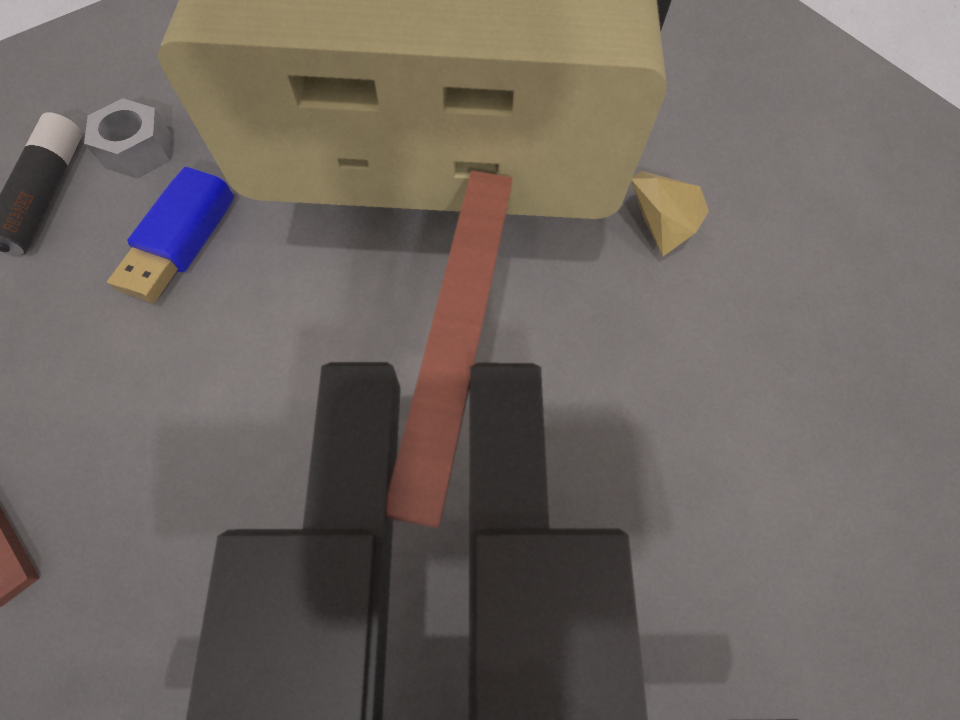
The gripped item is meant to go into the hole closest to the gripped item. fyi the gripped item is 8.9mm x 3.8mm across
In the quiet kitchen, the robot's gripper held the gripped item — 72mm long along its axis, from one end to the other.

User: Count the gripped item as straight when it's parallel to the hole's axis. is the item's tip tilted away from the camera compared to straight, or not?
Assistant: yes
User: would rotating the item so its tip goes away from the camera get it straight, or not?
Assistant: no
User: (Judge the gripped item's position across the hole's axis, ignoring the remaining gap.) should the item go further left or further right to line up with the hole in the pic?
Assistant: further left
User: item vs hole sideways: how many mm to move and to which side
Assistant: 3.3 mm, left
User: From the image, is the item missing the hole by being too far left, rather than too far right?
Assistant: No
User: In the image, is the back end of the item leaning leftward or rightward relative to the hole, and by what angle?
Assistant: Leftward, 8°
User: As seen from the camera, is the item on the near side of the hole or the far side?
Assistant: far
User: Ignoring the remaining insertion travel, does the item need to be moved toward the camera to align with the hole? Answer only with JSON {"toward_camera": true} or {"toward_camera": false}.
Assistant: {"toward_camera": true}
